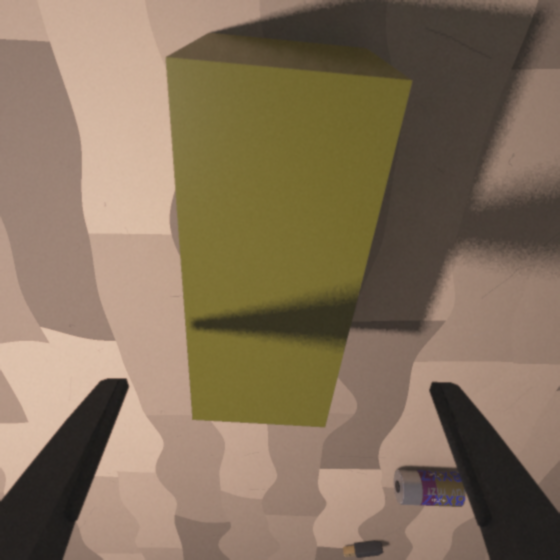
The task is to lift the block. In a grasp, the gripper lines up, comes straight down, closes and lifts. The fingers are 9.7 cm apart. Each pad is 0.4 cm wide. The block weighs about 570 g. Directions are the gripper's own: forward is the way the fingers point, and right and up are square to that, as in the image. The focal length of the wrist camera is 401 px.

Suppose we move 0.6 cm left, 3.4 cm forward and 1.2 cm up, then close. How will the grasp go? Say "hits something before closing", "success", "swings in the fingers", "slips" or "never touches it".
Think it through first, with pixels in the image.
Open fingertips: (133, 288) and (393, 291)
Their height above the table: 6.2 cm
Way in: clear.
The fingers overlap it by 0.8 cm from their tips.
Width at the pads: 6.1 cm
Once gripped, the pads press on it about 5° from head-on.
Weight: about 570 g
Center of mass: (272, 248), 0.1 cm horizontally from the middle of where it's gripped
The pads can hold that.
Answer: success
